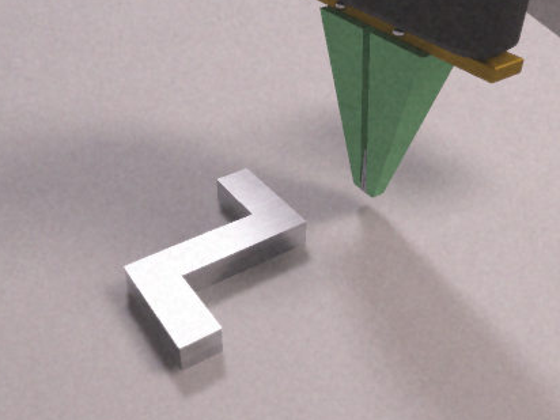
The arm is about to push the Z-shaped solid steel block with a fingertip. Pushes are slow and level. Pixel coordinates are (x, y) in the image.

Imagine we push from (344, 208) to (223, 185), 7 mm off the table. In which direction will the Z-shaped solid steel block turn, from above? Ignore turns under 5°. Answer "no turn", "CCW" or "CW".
CCW
